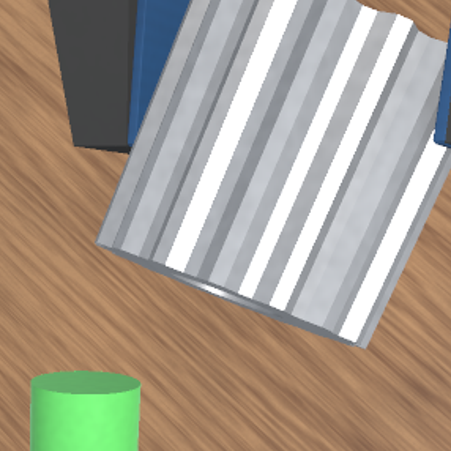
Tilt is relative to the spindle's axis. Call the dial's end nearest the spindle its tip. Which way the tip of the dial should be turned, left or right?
It should be turned to the right.
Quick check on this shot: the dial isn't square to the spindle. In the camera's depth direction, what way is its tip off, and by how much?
Toward the camera, 8.2°
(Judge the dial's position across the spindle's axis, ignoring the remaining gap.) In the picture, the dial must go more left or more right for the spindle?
More left
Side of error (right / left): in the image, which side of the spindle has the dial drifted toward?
Right
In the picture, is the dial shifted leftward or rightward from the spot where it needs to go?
It's shifted rightward.
